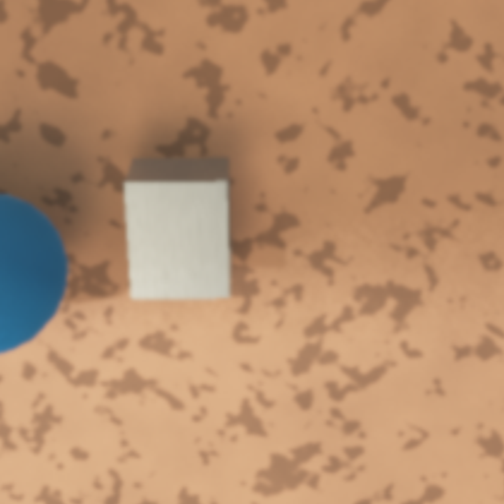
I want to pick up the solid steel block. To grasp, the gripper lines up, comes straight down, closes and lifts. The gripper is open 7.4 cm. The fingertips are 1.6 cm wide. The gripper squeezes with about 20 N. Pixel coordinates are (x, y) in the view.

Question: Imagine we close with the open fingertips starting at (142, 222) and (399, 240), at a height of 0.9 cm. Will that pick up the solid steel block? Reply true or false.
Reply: false
